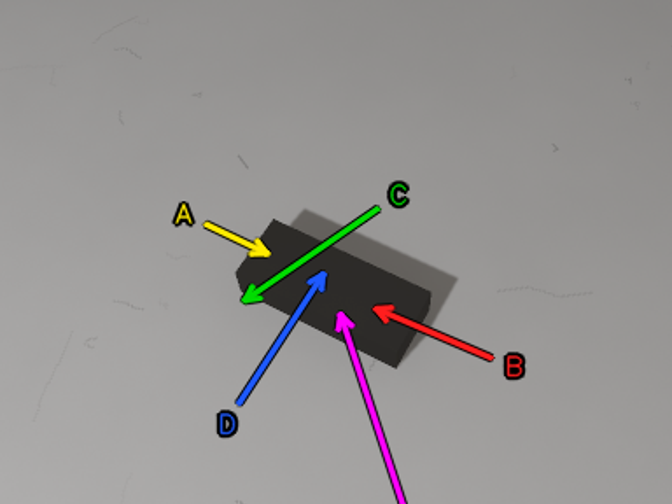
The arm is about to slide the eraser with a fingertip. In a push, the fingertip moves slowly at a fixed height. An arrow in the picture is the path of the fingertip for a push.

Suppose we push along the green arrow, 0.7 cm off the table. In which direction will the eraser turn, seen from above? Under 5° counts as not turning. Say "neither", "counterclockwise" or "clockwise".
counterclockwise
